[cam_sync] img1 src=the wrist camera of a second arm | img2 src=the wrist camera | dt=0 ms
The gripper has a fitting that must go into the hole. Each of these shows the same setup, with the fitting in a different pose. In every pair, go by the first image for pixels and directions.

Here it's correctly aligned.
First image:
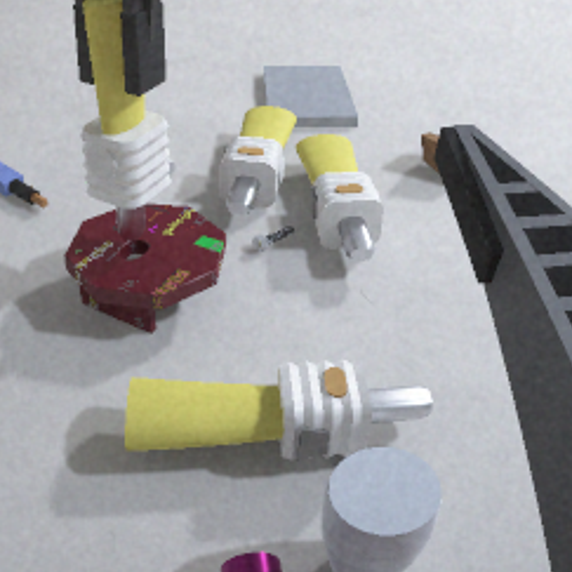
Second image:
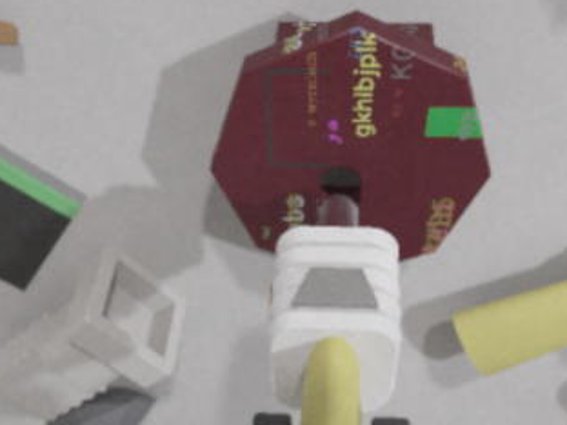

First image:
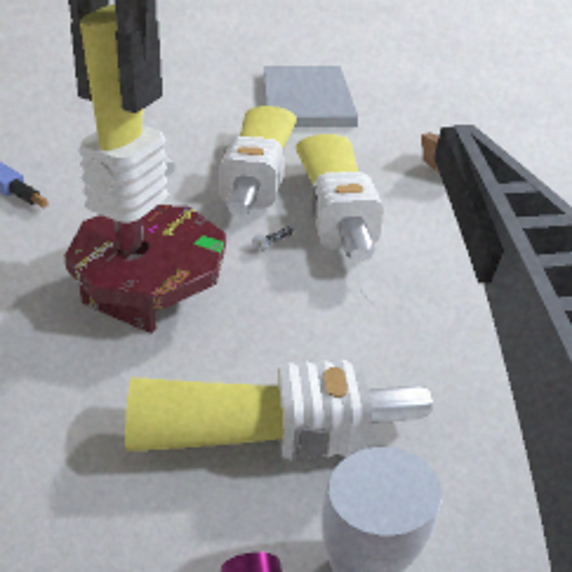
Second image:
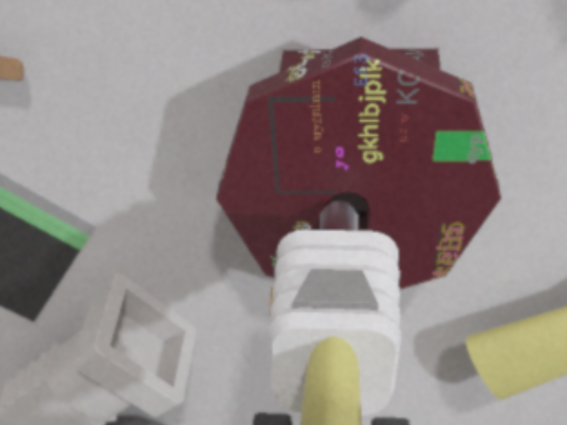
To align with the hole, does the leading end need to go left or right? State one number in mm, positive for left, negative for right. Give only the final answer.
-1.1

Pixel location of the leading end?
(130, 246)

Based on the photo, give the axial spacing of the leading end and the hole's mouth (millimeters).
0.1

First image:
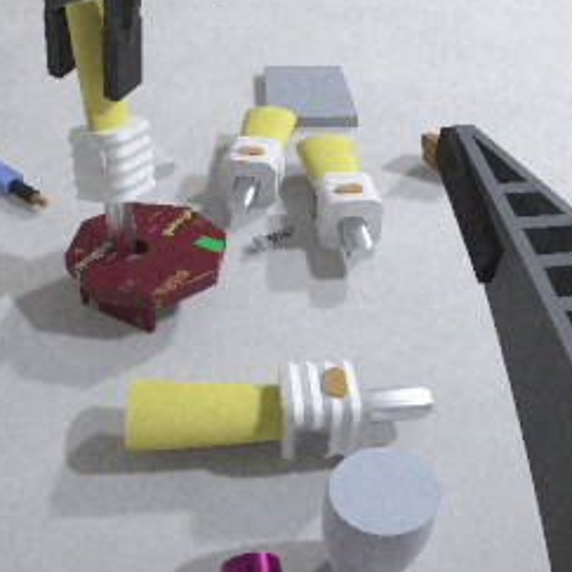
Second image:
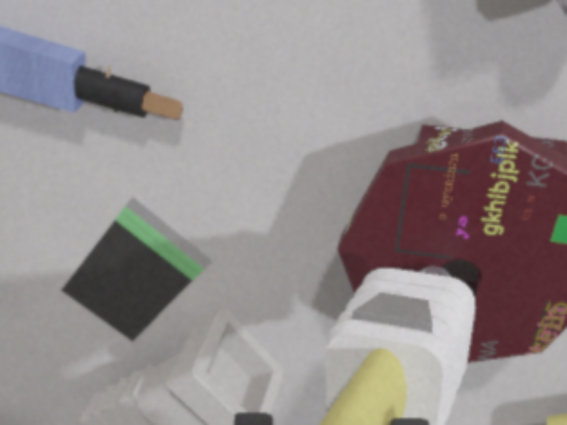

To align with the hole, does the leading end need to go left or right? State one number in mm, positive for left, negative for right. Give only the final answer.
-3.6

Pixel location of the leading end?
(123, 242)

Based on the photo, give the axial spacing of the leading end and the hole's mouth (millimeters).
1.2

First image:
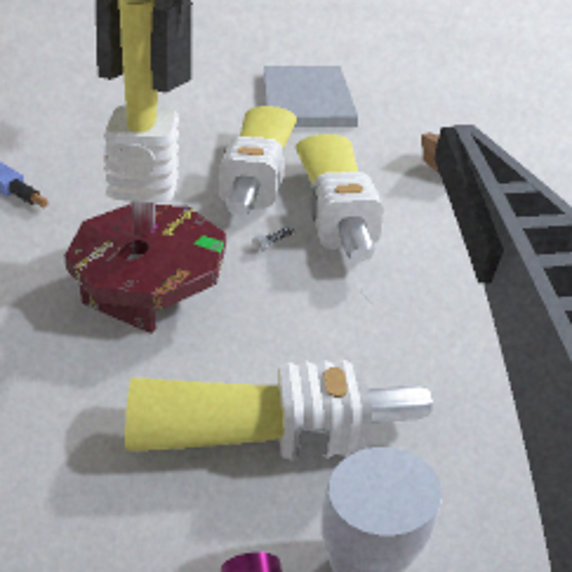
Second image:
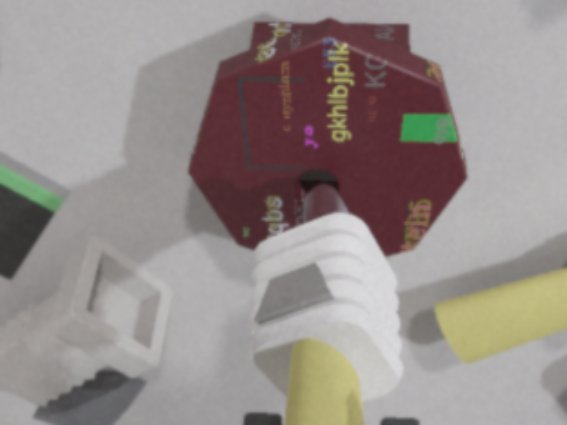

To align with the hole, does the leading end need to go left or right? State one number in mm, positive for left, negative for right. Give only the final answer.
4.1

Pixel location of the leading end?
(143, 231)

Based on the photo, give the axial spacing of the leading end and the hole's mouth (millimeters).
6.5

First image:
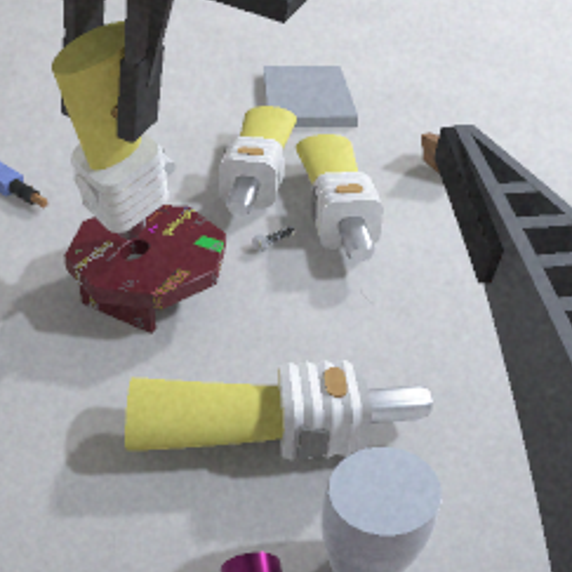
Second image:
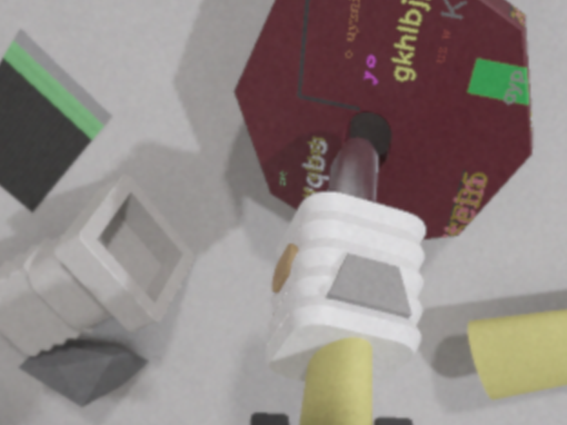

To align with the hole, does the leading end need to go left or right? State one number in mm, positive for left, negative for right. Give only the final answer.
0.0

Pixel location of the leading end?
(132, 230)

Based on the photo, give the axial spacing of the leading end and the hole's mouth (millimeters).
6.9

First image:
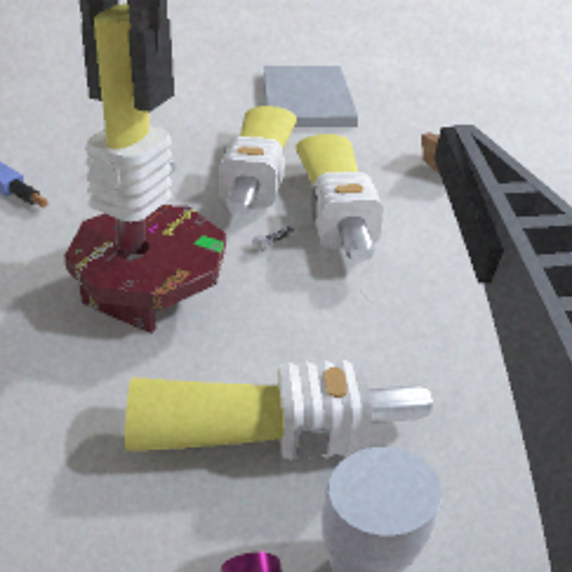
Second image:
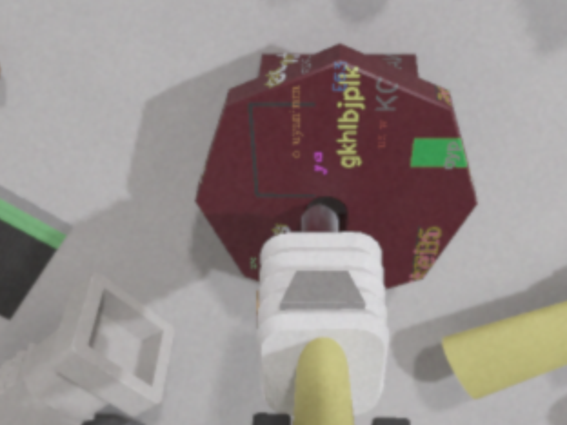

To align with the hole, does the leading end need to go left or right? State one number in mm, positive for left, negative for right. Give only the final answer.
-0.9

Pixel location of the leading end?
(131, 246)

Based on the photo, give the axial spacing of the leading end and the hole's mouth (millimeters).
0.3
